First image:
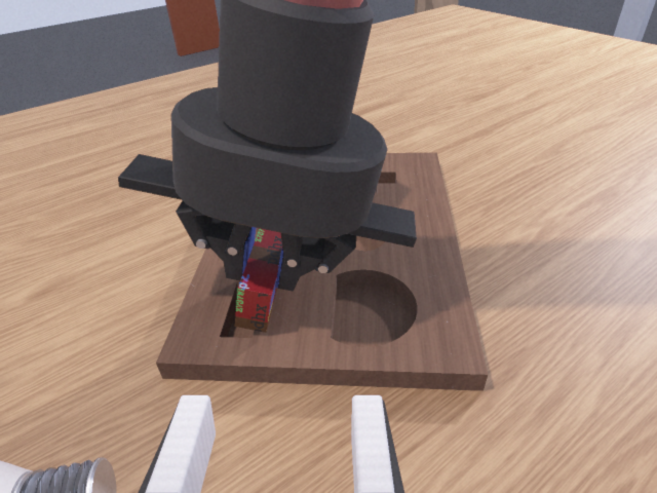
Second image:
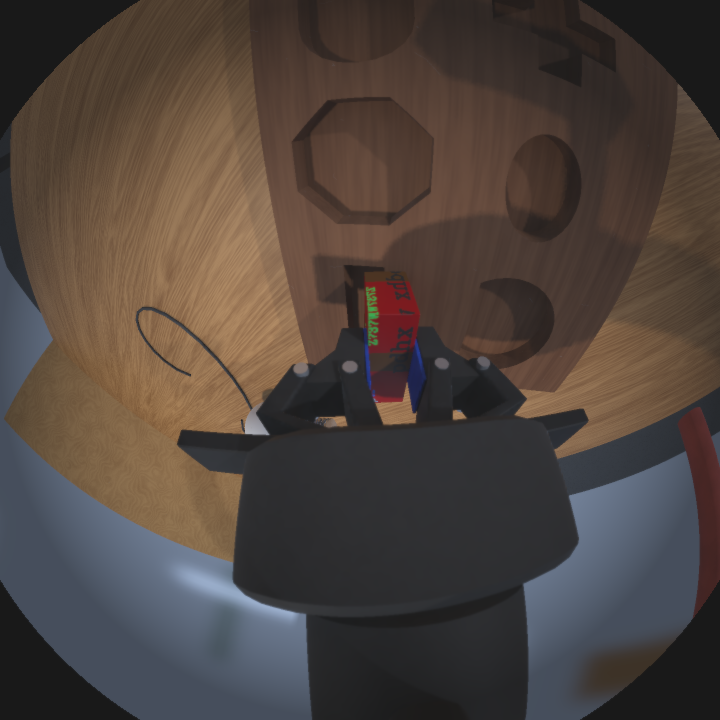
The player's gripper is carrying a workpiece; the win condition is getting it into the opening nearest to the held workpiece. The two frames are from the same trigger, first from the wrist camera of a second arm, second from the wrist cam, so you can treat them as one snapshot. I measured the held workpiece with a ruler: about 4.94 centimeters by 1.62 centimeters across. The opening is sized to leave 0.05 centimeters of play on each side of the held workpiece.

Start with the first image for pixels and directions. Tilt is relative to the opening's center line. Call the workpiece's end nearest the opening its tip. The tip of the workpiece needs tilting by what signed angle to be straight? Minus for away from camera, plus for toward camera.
+4°

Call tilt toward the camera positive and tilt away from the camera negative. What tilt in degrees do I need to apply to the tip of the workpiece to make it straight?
+4°

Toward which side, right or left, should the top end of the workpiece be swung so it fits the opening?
left

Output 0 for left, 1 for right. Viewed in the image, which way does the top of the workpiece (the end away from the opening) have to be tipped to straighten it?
0

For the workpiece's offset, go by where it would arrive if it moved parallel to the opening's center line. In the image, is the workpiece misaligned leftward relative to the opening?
No

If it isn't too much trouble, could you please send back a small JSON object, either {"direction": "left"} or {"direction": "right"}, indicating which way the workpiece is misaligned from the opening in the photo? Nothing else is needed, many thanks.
{"direction": "right"}

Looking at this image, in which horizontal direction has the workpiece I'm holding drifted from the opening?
To the right.
